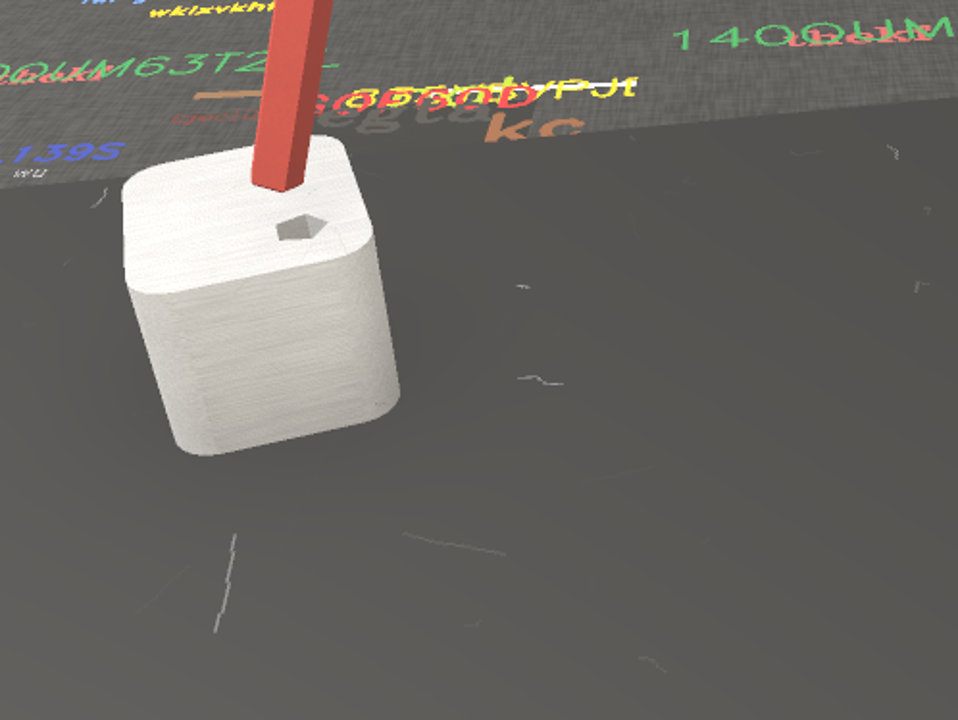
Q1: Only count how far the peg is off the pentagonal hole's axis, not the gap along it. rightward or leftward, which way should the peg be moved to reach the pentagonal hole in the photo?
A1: rightward

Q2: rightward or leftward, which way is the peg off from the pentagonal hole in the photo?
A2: leftward

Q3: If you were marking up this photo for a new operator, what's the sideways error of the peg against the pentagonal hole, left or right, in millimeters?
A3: Left, 3.4 mm

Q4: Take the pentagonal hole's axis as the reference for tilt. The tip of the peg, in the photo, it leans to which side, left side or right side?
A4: left
